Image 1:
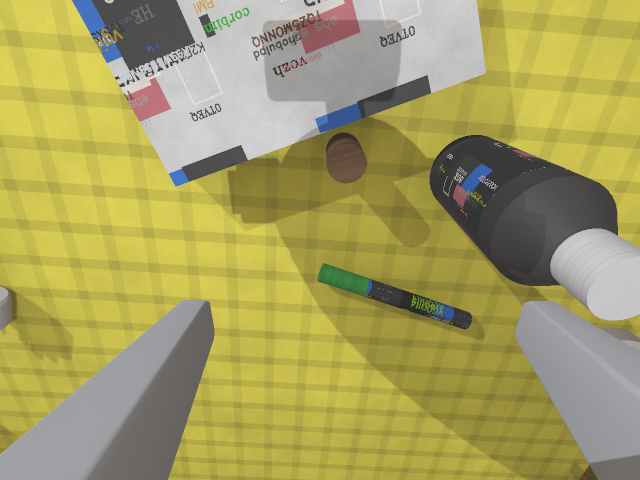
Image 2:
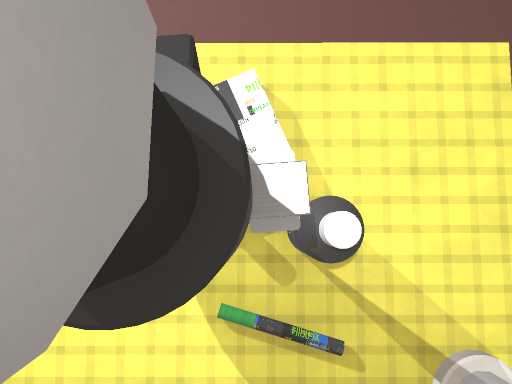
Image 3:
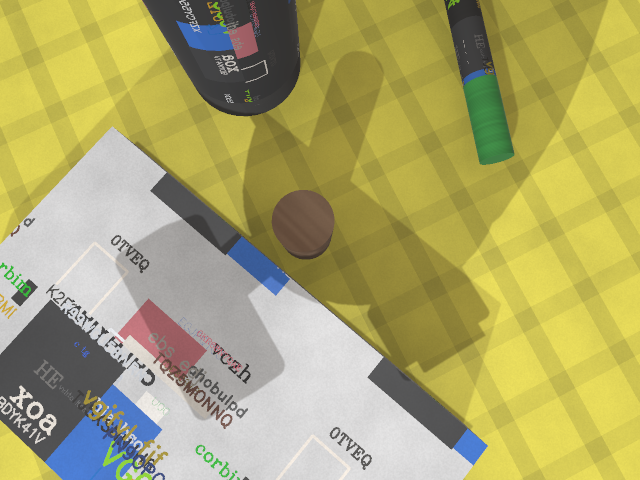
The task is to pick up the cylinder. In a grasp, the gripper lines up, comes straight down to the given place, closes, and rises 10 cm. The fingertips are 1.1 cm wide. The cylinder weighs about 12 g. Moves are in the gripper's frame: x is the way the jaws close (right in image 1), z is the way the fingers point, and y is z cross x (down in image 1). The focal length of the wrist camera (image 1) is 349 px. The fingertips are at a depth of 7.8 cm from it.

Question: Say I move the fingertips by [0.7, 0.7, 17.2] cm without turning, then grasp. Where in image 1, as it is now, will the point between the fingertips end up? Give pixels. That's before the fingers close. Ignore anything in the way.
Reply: [346, 162]

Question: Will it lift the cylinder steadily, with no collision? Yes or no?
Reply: Yes
